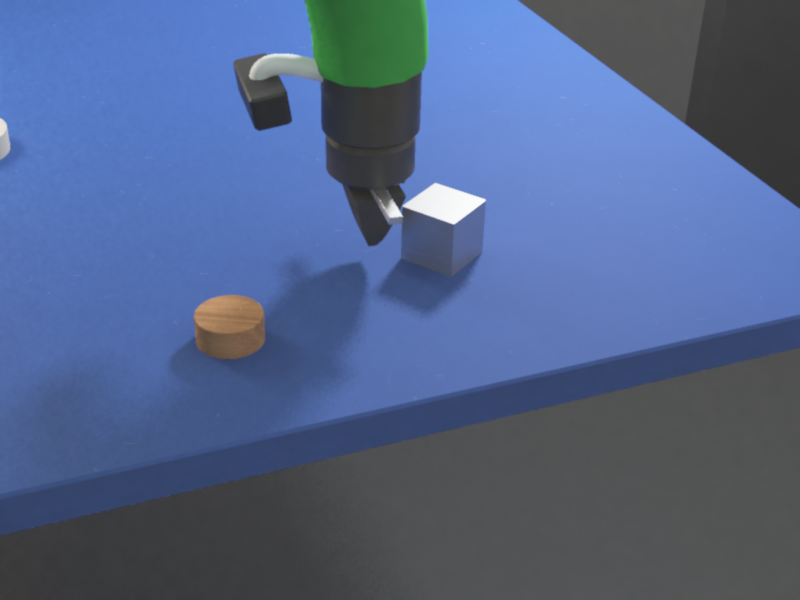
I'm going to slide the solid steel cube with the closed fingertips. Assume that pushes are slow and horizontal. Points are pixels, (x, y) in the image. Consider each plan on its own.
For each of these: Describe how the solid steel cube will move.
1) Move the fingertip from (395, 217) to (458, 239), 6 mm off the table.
It slides, and turns clockwise by about 40° (seen from above).
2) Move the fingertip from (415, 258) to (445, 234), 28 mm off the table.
It slides, and turns counterclockwise by about 10° (seen from above).
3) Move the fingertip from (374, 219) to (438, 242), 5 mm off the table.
It slides, and turns clockwise by about 15° (seen from above).
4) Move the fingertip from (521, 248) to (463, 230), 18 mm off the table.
It slides, and turns counterclockwise by about 50° (seen from above).
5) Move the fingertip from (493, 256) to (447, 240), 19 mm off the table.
It slides, and turns clockwise by about 25° (seen from above).
